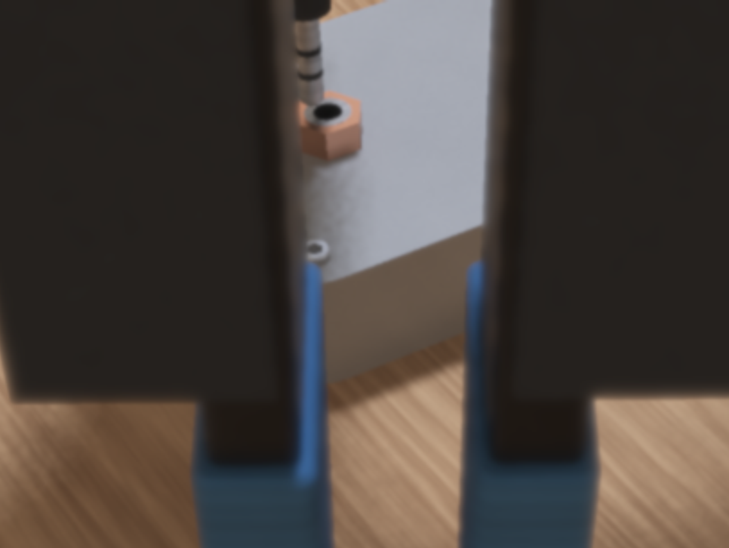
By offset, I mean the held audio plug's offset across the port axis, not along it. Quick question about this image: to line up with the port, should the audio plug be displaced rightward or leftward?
It should be displaced rightward.
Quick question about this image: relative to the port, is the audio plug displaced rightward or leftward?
It's displaced leftward.
